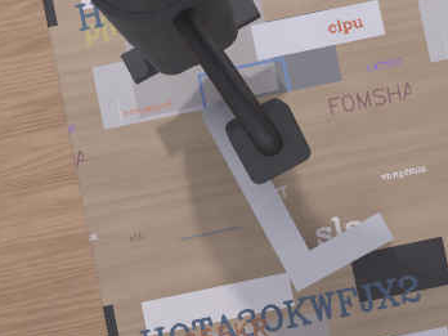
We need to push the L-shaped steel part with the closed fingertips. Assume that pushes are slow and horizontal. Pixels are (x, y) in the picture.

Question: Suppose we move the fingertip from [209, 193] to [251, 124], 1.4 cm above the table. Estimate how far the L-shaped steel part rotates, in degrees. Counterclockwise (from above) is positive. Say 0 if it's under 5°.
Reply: -22
